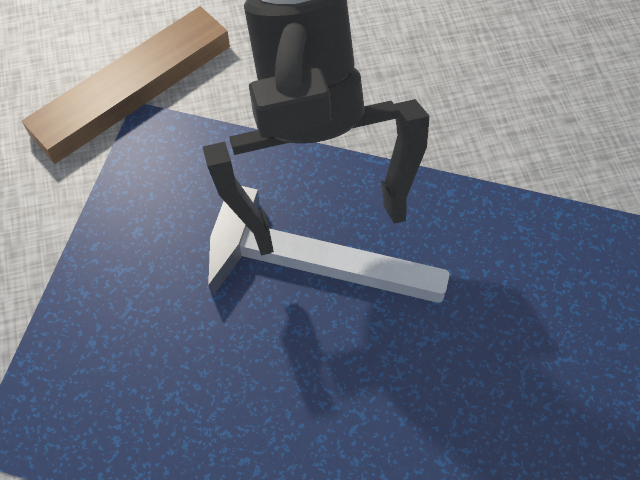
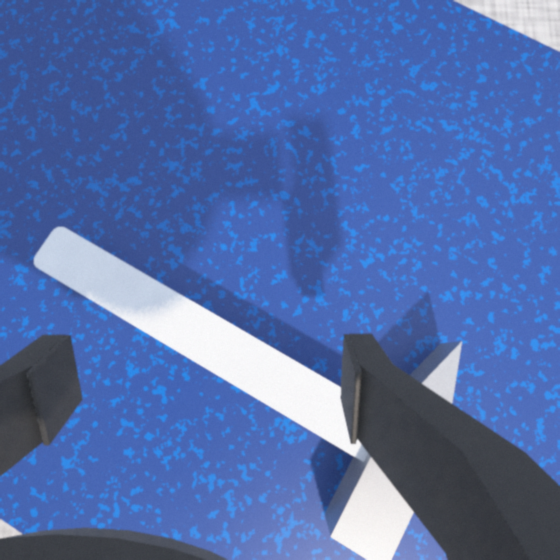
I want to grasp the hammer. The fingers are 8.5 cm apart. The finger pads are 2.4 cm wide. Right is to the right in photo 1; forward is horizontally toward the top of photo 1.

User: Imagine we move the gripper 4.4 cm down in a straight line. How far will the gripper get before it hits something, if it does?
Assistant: About 2.2 cm
